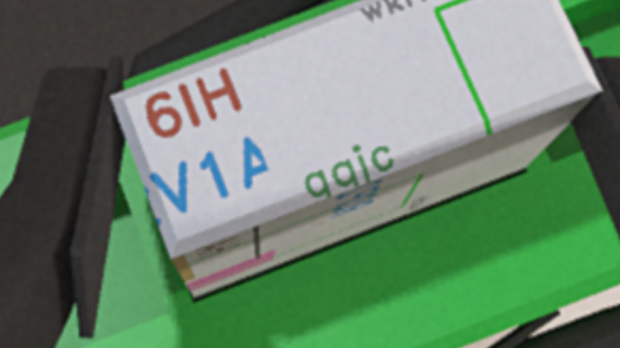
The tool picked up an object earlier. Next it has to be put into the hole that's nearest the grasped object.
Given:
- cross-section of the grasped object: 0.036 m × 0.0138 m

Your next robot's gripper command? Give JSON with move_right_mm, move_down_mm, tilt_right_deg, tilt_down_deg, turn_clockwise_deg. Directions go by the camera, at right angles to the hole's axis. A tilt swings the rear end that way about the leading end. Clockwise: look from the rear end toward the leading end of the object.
{"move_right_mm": 0.0, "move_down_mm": 0.1, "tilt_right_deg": 0, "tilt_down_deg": 0, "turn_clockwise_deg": 0}
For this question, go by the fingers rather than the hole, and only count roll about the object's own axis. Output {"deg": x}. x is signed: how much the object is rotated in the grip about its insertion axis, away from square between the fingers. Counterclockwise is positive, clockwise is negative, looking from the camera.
{"deg": 21}
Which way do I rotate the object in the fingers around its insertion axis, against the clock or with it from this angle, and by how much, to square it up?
With the clock, 21°
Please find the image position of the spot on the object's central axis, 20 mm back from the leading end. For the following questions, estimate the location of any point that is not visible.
[344, 129]
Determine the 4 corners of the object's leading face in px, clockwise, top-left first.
[159, 177], [463, 59], [511, 163], [200, 285]
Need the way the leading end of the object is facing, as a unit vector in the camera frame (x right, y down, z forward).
[0.05, 0.27, 0.96]
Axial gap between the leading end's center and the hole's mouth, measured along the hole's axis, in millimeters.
Unclear when looking along the axis: roughly 0 to 13 mm. A side view would help.
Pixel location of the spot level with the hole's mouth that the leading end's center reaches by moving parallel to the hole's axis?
[334, 170]
